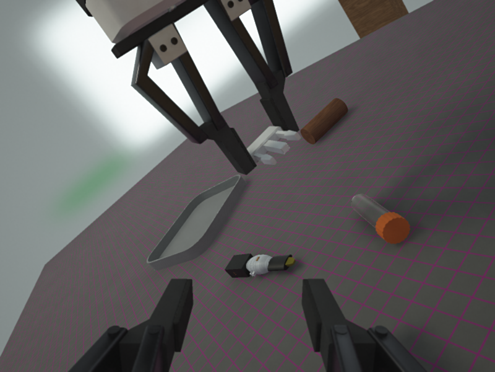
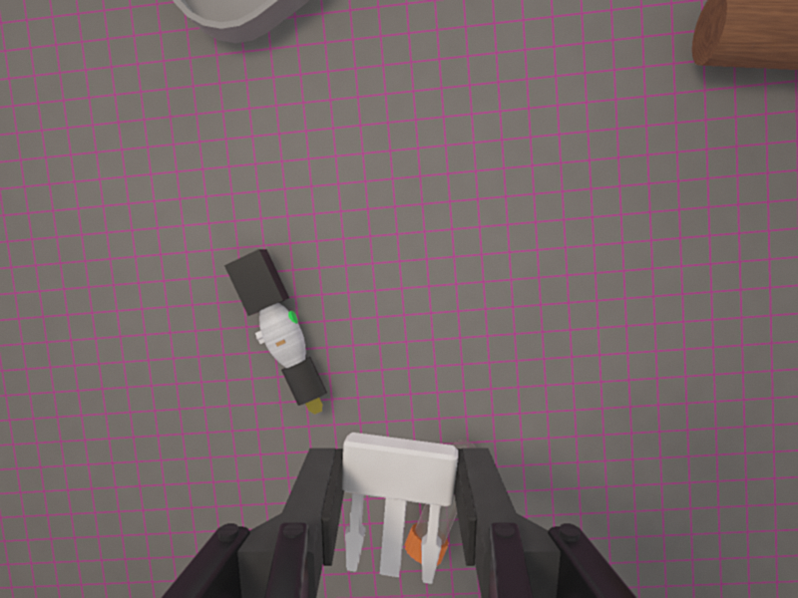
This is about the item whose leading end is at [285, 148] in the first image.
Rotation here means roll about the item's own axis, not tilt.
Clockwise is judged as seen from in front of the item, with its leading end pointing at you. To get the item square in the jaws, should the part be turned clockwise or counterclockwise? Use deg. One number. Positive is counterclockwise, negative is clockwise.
-7.2
